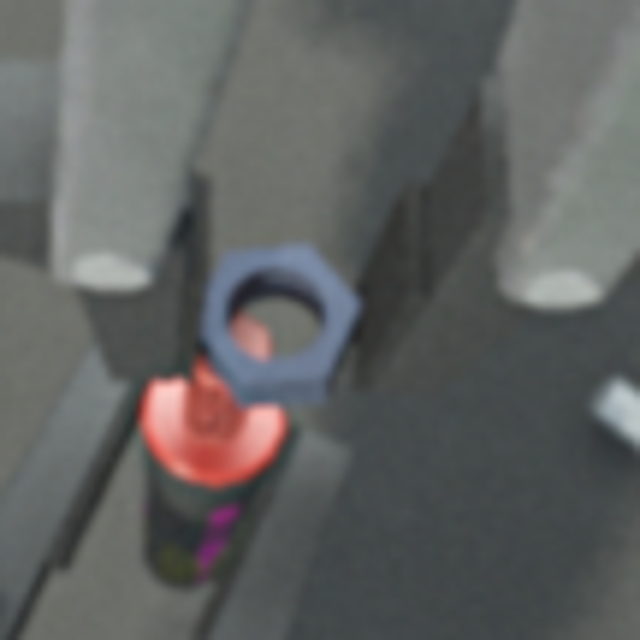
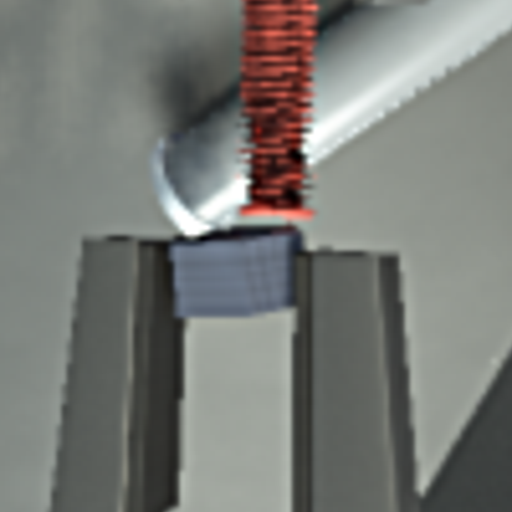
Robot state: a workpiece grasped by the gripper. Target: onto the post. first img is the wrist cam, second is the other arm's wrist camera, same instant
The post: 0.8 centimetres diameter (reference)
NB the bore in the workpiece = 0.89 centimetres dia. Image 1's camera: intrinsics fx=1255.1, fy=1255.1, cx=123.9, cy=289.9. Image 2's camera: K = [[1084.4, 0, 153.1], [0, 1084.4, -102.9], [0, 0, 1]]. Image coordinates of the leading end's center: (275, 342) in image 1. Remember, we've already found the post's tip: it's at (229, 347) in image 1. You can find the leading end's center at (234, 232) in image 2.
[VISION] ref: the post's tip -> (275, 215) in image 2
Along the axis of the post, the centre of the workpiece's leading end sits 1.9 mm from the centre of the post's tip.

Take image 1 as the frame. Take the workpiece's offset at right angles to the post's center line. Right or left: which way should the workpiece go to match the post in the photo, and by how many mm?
Left, 4.0 mm
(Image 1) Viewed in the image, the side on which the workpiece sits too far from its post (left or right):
Right
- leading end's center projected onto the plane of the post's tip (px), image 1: (273, 348)
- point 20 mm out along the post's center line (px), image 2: (272, 437)
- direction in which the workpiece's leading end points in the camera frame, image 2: [-0.09, -0.97, 0.21]
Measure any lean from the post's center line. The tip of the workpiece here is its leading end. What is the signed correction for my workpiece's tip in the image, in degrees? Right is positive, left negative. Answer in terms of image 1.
-7°
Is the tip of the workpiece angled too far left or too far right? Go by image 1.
Too far right
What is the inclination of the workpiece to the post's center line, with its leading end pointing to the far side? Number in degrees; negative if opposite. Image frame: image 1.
-4
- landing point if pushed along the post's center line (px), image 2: (235, 213)
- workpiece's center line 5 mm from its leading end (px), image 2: (240, 285)
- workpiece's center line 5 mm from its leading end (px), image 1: (275, 321)
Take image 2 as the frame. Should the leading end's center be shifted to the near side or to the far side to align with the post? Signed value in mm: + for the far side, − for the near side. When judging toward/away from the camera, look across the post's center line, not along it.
-1.4
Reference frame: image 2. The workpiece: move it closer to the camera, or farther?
Closer
